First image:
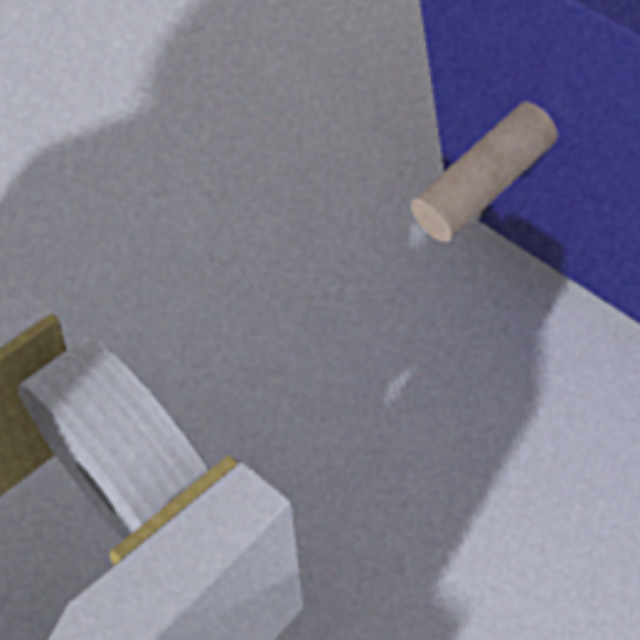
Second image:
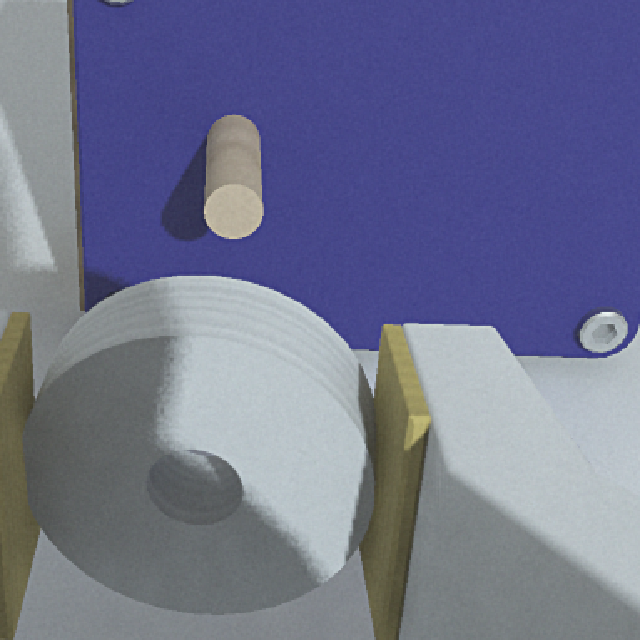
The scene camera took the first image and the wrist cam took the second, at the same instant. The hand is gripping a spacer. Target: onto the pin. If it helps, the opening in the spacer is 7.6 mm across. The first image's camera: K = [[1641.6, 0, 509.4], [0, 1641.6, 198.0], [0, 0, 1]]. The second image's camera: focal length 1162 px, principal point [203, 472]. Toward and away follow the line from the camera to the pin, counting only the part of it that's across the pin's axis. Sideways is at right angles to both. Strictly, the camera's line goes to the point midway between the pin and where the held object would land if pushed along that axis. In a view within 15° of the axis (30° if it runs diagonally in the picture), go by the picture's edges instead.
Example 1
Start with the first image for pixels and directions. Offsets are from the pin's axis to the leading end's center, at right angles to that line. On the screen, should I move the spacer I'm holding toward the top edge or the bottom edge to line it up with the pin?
bottom
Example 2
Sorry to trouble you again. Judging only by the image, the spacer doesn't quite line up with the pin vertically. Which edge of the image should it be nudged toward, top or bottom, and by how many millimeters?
Bottom, 2.5 mm
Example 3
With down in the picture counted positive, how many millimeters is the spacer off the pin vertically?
-2.5 mm
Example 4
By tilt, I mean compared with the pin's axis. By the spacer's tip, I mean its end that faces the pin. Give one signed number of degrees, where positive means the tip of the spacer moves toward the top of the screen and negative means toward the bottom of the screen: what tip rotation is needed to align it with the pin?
5
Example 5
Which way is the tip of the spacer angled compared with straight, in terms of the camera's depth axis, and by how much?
Toward the camera, 4°
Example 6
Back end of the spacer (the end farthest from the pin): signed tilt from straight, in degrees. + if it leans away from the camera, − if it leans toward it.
4°
